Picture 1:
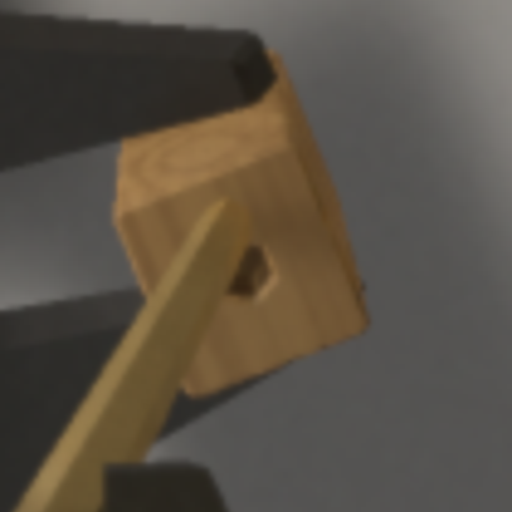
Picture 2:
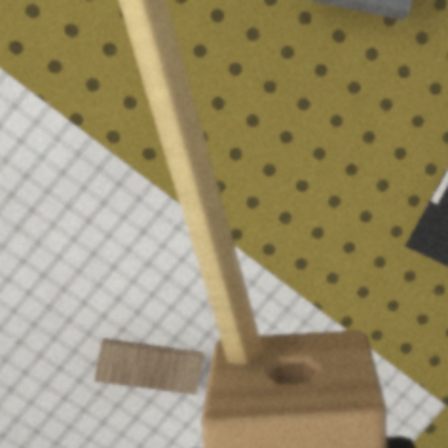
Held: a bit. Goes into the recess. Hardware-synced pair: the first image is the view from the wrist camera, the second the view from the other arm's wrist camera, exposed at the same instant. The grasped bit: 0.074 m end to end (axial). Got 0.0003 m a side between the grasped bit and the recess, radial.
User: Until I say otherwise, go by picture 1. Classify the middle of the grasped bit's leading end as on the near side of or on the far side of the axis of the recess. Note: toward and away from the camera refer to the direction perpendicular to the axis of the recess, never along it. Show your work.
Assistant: Picture 1: leading end at (228, 223), recess at (242, 272)
Picture 2: leading end at (245, 353), recess at (292, 369)
Let g be the gap along the axis, d the offset away from picture 1's camera, and s the offset to the right in picture 1
s ≈ -0.7 mm
In picture 1 it looks -3.3 mm out along the axis: 0.38 g + 0.93 d + 0.01 s = -3.3
In picture 2 it looks 1.6 mm out along the axis: 0.86 g - 0.16 d + 0.49 s = 1.6
Solving: g = 1.5 mm, d = -4.1 mm
So: near side
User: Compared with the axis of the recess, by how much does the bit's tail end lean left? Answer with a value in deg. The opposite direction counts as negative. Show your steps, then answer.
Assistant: Leading end at (228, 223)
30 mm back along its center line: (155, 355)
If it were straight, that would be at (244, 438)
The difference has a component of 81.8 px left
At about 19.18 px/mm, that's 81.8 / 19.18 = 4.3 mm
Its tail end leans asin(4.3 / 30) = 8° that way, so its leading end points right
So: +8
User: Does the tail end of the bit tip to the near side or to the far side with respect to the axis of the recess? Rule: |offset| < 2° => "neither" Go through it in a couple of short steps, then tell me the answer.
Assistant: Leading end at (228, 223)
30 mm back along its center line: (155, 355)
If it were straight, that would be at (244, 438)
The difference has a component of 82.5 px to the near side
At about 18.72 px/mm, that's 82.5 / 18.72 = 4.4 mm
Its tail end leans asin(4.4 / 30) = 8° that way, so its leading end points to the far side
So: near side
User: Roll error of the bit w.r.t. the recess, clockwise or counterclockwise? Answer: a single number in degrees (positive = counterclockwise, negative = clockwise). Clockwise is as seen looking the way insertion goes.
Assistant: -22
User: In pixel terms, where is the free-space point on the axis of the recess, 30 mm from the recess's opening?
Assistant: (261, 499)
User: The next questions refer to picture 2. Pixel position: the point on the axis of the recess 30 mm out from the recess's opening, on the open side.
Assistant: (279, 23)
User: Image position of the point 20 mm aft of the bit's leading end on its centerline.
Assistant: (184, 142)
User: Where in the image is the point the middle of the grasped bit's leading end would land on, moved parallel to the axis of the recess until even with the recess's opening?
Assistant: (246, 368)
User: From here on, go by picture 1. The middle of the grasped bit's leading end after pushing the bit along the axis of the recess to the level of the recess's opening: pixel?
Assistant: (228, 215)
